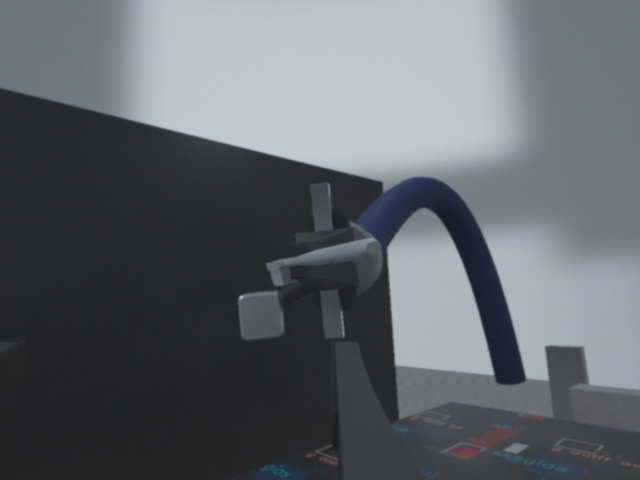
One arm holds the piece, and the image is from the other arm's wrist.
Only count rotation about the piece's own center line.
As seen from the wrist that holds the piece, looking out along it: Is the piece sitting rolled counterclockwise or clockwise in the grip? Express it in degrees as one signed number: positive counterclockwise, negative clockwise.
-9
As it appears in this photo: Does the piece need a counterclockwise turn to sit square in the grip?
no
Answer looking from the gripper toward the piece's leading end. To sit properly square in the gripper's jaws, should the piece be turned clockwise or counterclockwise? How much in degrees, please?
counterclockwise, 9°
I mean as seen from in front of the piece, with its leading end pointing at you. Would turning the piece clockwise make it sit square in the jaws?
yes
